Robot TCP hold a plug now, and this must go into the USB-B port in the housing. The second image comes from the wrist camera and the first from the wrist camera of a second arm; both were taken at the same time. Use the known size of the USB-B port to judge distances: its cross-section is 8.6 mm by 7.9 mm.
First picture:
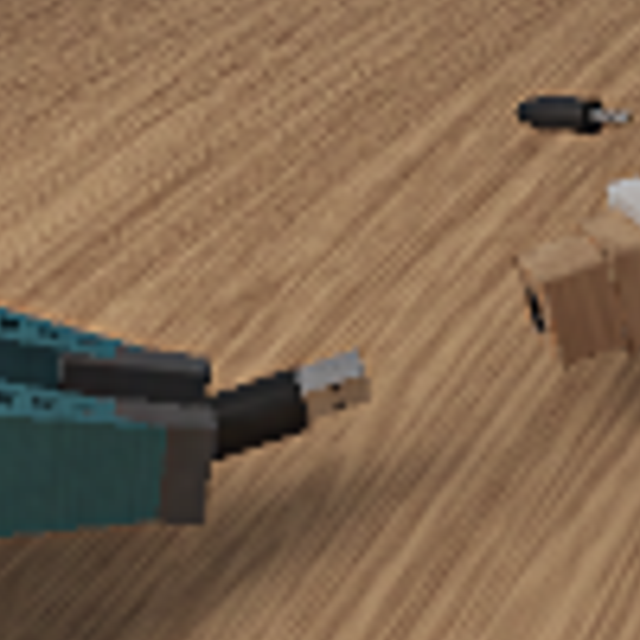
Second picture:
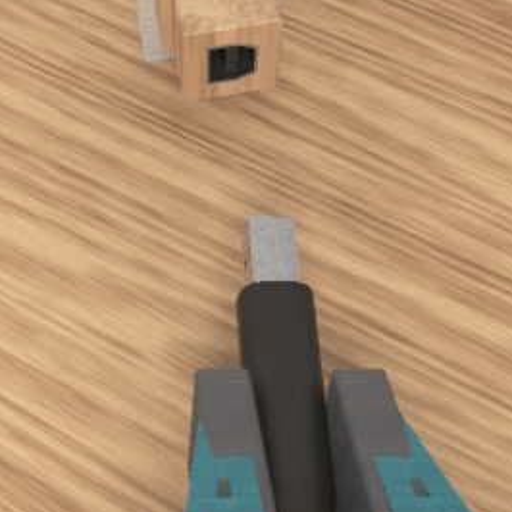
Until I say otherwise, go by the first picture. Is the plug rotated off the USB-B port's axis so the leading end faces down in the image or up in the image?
down

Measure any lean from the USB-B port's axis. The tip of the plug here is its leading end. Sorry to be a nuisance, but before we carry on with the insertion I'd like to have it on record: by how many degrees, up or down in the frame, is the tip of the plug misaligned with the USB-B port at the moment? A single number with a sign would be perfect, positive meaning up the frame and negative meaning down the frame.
-2°

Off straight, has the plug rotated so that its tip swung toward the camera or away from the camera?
Toward the camera

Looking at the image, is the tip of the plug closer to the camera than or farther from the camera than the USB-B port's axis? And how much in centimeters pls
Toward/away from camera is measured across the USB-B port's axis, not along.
farther, 0.1 cm
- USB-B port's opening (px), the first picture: (536, 311)
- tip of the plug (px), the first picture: (366, 376)
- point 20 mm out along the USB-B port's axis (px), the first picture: (435, 348)
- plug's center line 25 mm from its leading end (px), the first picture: (235, 420)
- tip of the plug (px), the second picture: (267, 228)
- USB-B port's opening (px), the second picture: (231, 63)
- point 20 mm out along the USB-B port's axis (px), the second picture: (253, 156)
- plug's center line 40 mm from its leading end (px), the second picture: (290, 473)
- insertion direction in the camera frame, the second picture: [-0.13, -0.87, 0.48]
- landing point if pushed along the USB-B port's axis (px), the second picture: (229, 65)
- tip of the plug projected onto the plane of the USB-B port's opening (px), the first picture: (537, 314)
